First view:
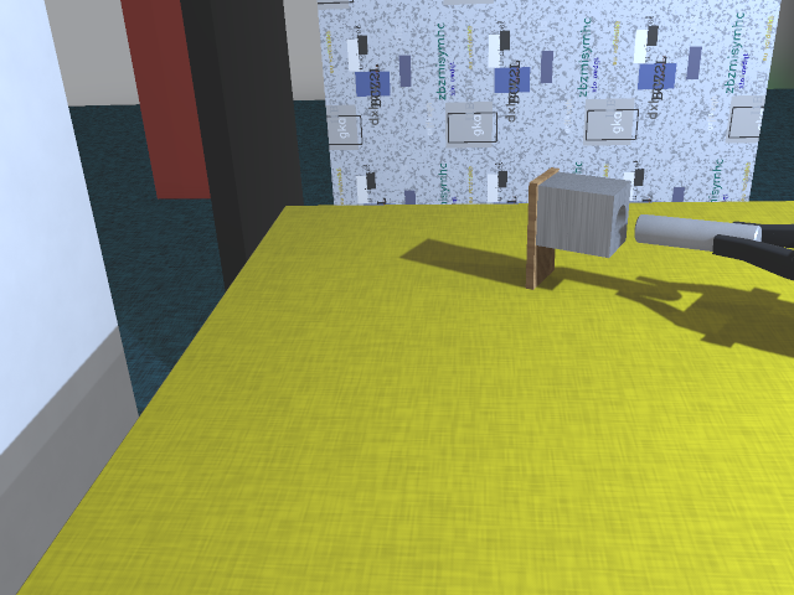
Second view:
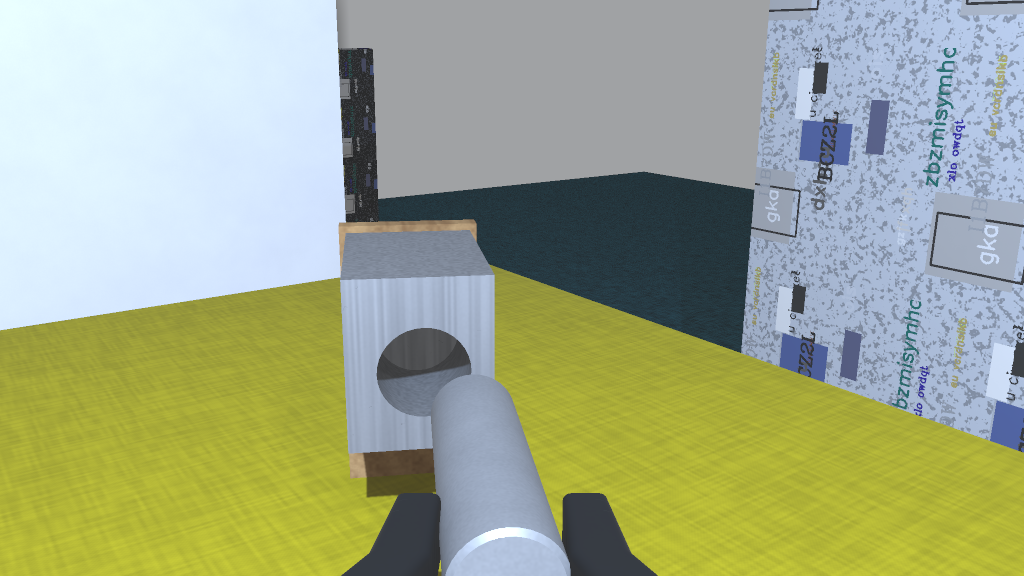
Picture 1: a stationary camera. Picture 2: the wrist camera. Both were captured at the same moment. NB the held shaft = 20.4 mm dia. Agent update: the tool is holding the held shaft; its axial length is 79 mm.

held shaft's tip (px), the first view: (638, 228)
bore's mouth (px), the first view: (620, 221)
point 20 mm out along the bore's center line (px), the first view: (649, 225)
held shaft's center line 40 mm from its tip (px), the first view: (696, 234)
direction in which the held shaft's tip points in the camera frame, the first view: [-0.81, -0.16, 0.56]
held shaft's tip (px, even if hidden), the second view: (472, 413)
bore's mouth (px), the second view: (424, 372)
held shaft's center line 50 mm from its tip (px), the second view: (491, 505)
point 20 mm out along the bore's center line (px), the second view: (429, 404)
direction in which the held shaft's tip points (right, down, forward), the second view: [-0.12, -0.21, 0.97]
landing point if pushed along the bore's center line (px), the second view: (468, 397)
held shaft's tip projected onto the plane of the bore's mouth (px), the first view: (624, 226)
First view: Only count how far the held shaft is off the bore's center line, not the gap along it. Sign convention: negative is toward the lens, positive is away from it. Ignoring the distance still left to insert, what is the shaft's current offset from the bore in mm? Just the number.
12.8
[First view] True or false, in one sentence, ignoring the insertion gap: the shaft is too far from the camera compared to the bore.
True, it is too far from the camera.
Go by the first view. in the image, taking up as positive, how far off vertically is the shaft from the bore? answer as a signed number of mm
-2.8 mm
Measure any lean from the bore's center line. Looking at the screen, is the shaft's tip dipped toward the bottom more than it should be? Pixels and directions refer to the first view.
Yes
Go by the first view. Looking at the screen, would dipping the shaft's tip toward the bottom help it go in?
No
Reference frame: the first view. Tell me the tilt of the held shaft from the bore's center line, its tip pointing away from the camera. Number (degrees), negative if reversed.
3.6
